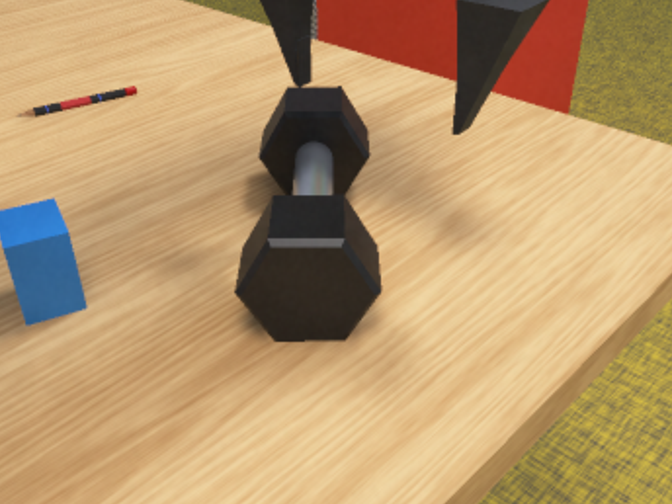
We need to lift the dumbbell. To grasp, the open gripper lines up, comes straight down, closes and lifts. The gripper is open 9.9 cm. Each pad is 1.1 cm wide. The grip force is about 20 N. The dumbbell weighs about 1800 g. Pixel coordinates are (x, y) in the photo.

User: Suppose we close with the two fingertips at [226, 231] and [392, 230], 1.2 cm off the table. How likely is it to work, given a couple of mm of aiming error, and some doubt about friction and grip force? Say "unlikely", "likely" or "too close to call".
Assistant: too close to call
